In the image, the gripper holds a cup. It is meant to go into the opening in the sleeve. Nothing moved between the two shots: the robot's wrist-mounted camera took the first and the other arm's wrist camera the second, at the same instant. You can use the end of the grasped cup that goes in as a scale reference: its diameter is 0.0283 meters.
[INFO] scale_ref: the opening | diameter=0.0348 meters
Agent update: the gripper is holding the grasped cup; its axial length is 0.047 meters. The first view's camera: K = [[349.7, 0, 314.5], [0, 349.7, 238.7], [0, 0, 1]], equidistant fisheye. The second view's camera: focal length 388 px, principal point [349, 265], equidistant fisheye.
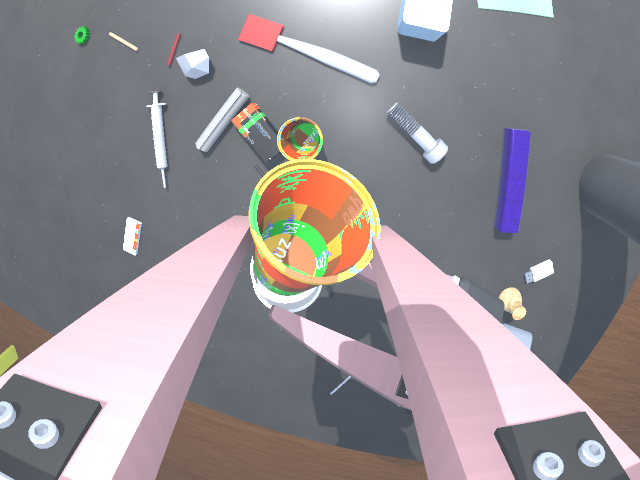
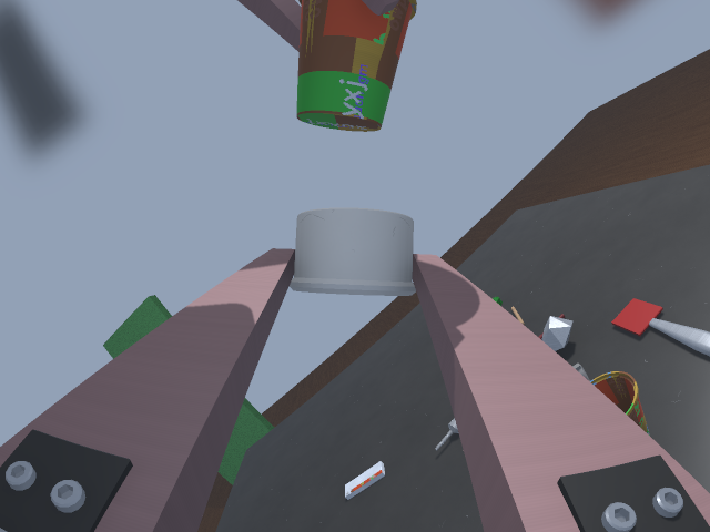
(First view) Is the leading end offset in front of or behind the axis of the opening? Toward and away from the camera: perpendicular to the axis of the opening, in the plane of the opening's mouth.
in front

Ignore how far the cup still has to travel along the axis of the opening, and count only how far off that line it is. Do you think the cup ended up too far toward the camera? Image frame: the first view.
Yes

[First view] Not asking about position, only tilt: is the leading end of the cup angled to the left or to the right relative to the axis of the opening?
left

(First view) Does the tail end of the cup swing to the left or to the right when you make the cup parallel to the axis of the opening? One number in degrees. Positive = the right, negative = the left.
-14
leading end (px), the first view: [286, 263]
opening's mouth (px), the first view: [286, 267]
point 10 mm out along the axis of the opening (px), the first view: [285, 261]
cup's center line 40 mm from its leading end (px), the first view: [311, 225]
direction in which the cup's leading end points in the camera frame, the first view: [-0.28, 0.36, 0.89]
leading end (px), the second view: [338, 122]
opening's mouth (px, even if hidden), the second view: [355, 218]
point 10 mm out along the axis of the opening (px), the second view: [356, 189]
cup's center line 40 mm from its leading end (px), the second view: [354, 16]
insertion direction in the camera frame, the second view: [-0.04, 1.00, -0.05]
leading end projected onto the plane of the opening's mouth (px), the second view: [334, 215]
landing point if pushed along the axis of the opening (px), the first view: [288, 281]

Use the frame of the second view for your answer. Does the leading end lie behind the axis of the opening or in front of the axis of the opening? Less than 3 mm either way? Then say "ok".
in front

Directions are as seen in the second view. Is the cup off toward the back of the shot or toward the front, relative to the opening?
Toward the front

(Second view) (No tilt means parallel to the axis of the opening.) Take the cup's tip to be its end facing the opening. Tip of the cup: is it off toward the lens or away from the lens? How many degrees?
Away from the lens, 13°

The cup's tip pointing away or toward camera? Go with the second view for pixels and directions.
away
